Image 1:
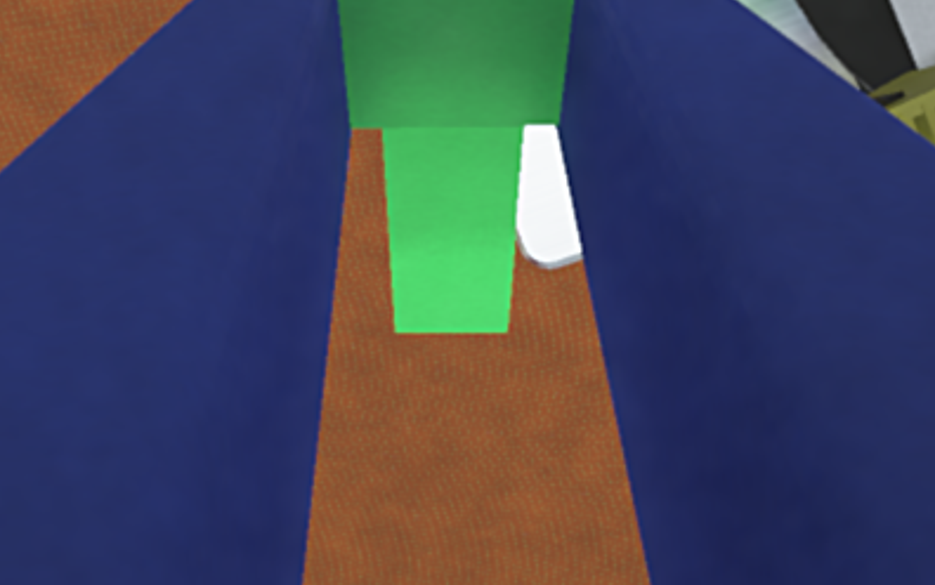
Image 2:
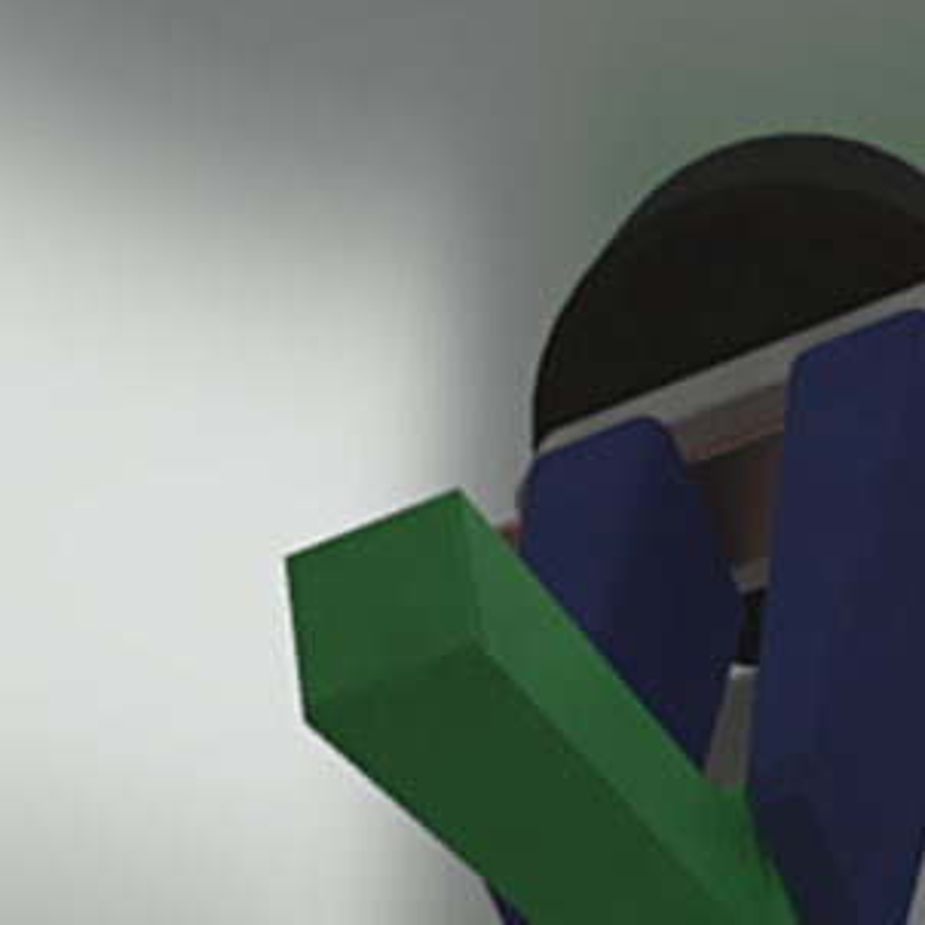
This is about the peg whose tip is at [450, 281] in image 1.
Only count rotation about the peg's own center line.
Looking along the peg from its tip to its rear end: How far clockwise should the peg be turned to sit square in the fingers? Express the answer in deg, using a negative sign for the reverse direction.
0
